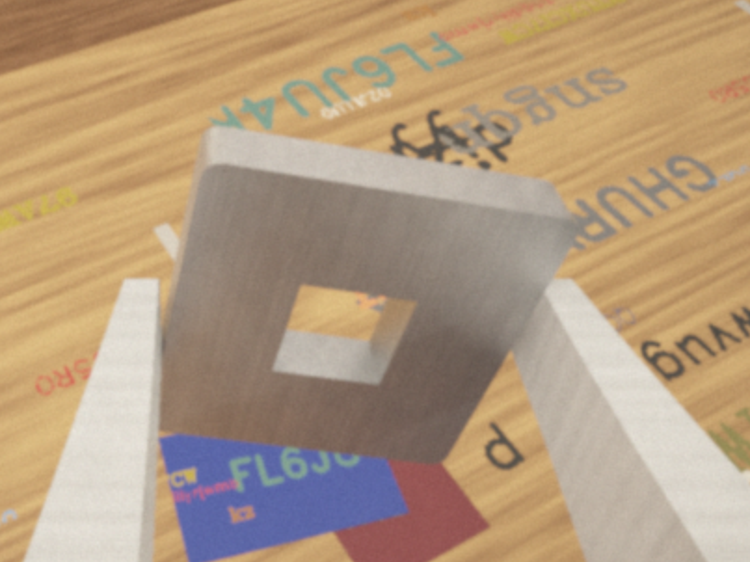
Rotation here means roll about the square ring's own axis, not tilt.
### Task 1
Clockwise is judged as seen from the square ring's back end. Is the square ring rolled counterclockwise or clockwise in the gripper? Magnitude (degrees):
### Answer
10° clockwise
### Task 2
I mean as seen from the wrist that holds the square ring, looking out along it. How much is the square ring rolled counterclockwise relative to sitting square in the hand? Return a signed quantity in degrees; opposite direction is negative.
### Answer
-10
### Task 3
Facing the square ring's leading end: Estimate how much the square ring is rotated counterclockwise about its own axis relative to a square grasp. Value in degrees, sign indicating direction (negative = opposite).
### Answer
10
